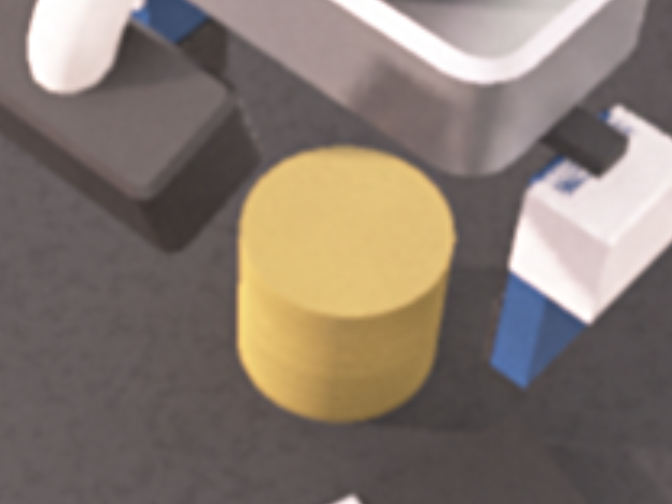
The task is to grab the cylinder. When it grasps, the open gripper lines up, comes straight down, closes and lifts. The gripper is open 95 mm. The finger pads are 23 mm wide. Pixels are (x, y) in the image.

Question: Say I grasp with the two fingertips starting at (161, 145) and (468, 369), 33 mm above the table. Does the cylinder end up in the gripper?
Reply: Yes
